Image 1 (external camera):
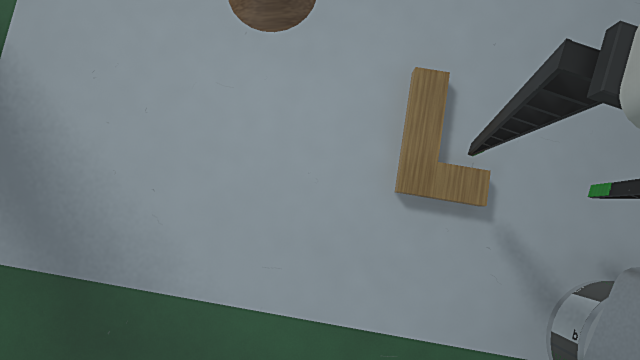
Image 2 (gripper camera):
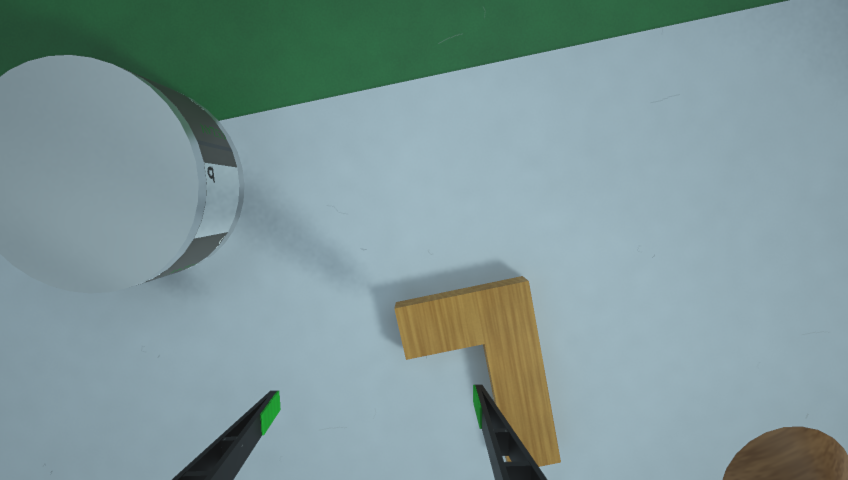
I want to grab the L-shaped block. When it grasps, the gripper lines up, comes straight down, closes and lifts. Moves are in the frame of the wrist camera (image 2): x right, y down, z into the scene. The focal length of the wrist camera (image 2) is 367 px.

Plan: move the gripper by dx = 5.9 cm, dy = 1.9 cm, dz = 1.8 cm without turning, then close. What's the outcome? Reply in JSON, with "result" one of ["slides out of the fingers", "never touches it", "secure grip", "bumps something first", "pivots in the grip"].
{"result": "never touches it"}
